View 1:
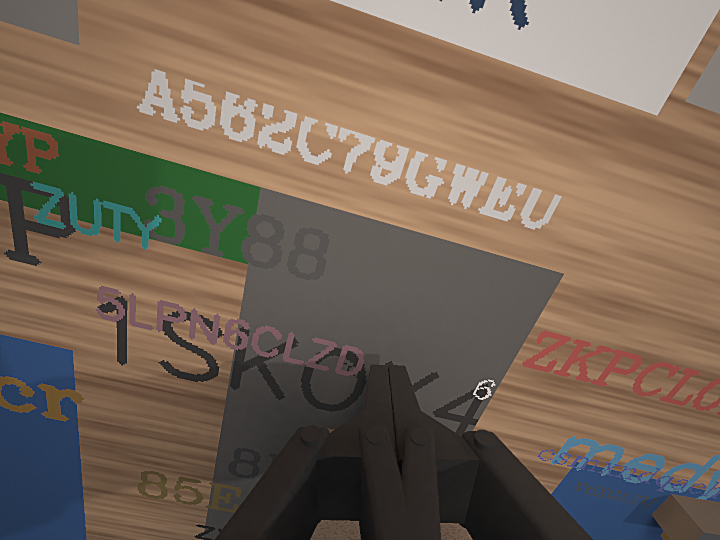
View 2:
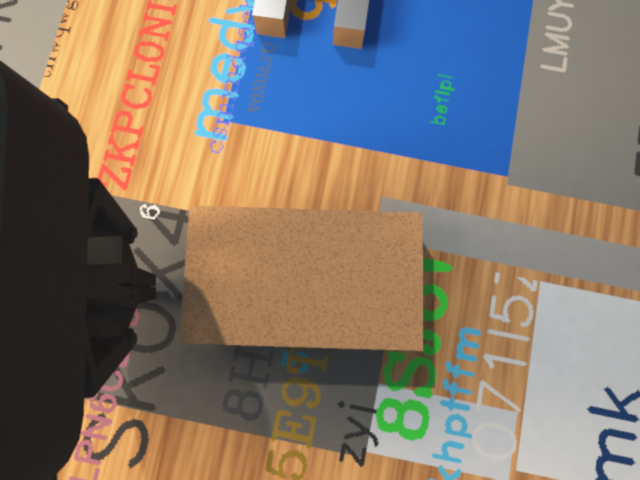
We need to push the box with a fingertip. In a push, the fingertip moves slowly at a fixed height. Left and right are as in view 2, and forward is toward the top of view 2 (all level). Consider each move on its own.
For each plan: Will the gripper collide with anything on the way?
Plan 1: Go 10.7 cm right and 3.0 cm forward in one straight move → Yes.
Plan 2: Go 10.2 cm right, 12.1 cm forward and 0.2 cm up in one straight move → Yes.
